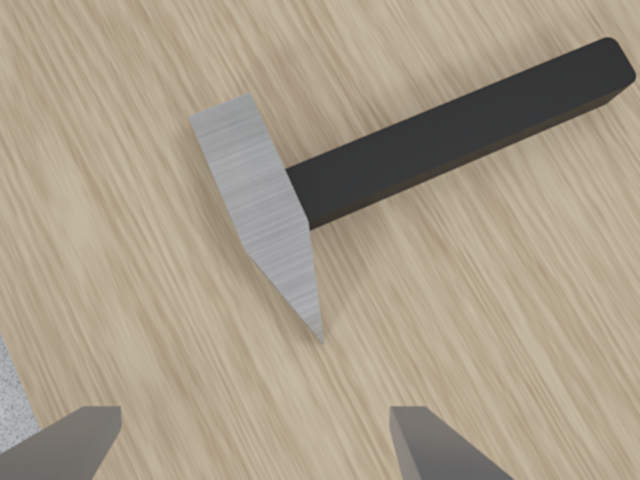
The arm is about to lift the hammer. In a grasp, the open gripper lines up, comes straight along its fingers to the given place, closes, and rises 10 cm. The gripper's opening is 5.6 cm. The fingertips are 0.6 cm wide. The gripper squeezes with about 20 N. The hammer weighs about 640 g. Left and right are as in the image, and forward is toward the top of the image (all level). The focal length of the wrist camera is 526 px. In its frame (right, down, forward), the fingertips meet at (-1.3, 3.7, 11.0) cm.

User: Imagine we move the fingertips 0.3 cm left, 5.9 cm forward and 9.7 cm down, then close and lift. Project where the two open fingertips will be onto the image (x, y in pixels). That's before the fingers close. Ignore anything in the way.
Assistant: (205, 232) and (341, 234)

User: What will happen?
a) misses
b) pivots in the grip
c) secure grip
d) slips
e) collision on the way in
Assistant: a

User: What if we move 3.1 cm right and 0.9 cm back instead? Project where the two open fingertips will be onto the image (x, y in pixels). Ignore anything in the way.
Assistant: (271, 462) and (539, 461)
